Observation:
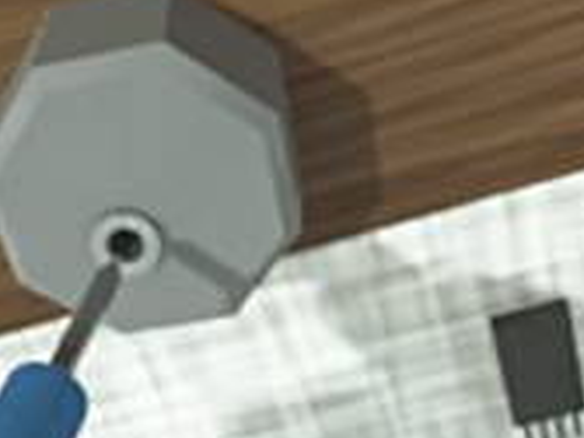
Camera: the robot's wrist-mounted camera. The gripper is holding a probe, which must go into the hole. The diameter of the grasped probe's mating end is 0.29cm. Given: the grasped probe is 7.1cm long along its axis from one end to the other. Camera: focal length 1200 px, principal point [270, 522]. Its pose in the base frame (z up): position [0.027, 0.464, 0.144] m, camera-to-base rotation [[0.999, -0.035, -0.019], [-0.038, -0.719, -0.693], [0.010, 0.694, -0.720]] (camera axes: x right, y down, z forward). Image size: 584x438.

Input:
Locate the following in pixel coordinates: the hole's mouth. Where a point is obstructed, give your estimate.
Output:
[125, 245]
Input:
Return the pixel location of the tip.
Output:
[118, 257]
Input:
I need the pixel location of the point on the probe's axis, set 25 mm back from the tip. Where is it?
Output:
[47, 395]
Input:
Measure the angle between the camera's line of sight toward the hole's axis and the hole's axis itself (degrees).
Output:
31°
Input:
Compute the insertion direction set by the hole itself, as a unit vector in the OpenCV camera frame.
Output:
[-0.01, -0.69, 0.72]
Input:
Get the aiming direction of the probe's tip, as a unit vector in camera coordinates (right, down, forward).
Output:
[0.19, -0.69, 0.70]
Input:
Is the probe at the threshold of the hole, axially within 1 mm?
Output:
no
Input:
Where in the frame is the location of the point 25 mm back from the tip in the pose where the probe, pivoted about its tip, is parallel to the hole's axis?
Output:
[97, 396]
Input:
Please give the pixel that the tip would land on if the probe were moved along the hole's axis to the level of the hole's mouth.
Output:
[123, 228]
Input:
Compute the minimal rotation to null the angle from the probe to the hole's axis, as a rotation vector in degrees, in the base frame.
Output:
[0, 11, 0]
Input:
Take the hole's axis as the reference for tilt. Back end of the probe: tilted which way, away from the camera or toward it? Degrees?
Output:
Away from the camera, 3°
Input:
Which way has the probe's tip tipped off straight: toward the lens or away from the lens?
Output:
Toward the lens, by 3°.
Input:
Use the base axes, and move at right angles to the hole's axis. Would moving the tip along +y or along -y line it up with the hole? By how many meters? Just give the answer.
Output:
-y, 0.0023 m
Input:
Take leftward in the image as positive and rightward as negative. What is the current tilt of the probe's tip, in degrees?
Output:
-11°
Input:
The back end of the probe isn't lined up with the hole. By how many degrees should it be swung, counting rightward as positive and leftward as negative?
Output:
+11°
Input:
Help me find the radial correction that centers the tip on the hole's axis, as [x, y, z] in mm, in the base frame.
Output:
[0.0, -2.3, 0.0]
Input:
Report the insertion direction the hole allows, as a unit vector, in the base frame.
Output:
[0.00, 0.00, -1.00]
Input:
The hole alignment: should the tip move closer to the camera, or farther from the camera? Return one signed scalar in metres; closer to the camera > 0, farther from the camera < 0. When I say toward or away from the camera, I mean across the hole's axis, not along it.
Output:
-0.0022
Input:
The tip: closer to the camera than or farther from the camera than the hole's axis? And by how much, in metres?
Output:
closer, 0.0022 m
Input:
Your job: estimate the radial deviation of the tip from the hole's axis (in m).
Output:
0.0023 m
